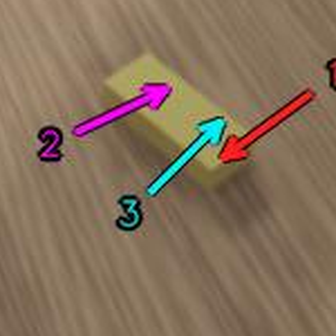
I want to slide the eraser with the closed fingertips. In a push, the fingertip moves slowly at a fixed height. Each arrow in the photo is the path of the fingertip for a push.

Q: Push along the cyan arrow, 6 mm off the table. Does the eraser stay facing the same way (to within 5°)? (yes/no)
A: no
